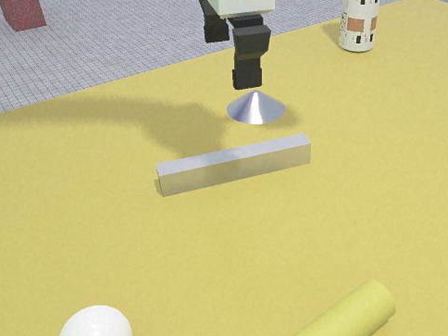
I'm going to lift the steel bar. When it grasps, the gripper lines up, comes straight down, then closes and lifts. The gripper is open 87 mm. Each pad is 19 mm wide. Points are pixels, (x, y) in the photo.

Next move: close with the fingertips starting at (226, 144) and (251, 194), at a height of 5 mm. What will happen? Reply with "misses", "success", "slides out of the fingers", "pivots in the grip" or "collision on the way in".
success
